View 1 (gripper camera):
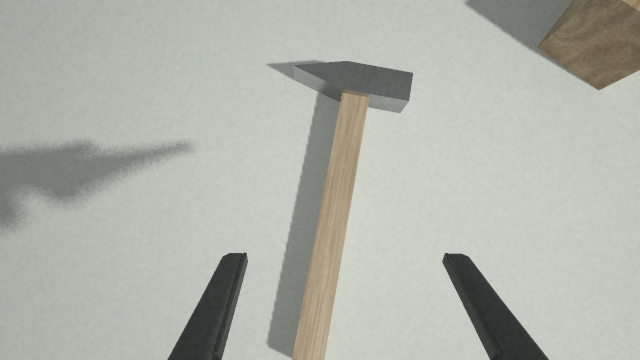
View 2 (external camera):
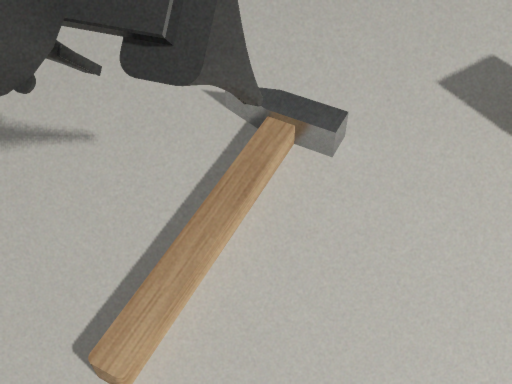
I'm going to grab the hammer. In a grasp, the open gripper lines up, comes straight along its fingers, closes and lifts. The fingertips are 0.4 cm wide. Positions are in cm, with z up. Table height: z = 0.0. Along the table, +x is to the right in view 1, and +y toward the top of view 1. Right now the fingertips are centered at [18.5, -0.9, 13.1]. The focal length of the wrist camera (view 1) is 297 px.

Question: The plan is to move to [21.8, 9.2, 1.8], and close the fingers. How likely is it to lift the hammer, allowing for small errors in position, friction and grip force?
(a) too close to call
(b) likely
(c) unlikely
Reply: a

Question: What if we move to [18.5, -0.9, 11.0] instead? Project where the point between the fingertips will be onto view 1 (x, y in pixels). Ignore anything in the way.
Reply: [340, 252]

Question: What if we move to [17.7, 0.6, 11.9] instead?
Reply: [323, 213]
